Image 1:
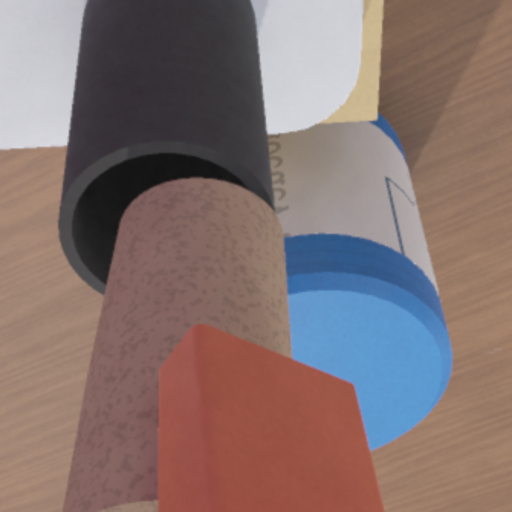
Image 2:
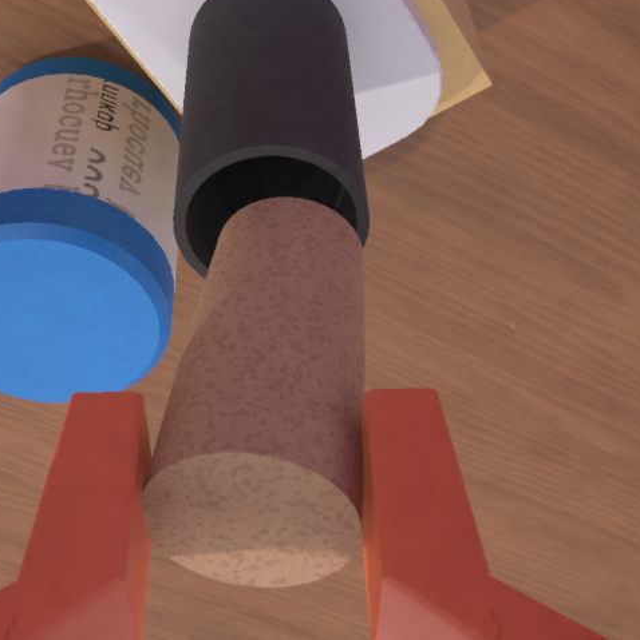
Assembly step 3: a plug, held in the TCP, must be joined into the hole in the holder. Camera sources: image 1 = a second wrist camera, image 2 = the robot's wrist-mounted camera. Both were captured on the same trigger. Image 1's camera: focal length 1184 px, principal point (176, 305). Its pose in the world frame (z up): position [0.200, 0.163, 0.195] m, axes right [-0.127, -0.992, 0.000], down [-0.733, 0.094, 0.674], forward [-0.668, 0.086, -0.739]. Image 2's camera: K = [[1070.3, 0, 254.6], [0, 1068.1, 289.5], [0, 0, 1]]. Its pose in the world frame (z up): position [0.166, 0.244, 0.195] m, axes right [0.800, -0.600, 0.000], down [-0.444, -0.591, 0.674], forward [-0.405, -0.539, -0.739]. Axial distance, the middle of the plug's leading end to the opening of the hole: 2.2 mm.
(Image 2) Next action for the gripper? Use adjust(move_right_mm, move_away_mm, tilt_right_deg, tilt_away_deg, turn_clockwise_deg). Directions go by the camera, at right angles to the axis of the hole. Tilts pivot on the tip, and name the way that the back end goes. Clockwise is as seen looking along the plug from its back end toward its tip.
adjust(-2.3, -3.0, 7, 0, 0)
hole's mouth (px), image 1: (167, 231)
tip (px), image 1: (200, 239)
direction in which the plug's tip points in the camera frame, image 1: [0.06, -0.75, 0.66]
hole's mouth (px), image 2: (271, 226)
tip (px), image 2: (290, 255)
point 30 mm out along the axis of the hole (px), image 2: (274, 406)
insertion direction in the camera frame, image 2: [0.00, -0.67, 0.74]
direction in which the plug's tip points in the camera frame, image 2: [0.12, -0.67, 0.74]
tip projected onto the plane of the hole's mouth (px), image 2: (289, 244)
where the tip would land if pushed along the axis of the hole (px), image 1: (200, 227)
